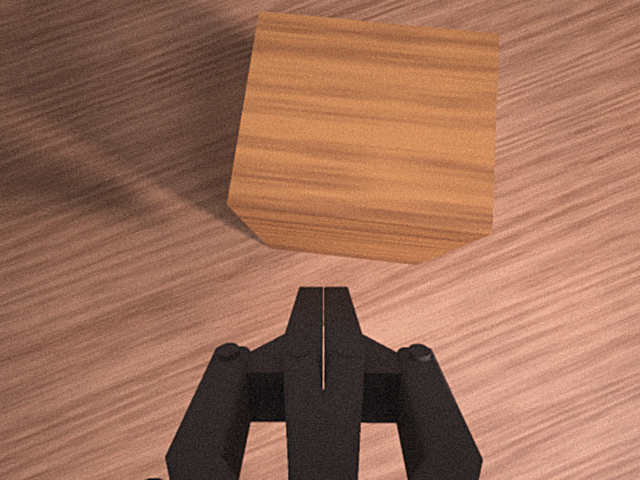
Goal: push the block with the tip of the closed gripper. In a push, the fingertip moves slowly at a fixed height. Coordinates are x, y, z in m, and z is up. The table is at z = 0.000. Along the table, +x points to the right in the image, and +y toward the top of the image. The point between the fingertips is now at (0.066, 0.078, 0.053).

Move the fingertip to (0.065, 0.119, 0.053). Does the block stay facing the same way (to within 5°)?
No

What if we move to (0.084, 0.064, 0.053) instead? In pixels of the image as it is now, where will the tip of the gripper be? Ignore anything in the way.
(382, 351)

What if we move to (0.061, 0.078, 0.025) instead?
(311, 305)

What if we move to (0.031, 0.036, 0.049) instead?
(209, 447)
